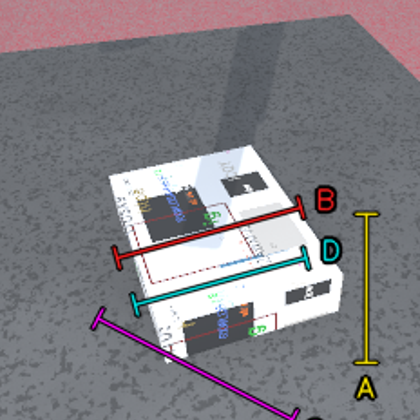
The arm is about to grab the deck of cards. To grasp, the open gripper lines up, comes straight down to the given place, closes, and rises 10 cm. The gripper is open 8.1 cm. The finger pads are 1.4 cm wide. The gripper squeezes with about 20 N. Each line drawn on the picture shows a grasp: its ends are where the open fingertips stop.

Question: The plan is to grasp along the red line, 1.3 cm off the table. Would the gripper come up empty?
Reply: No.
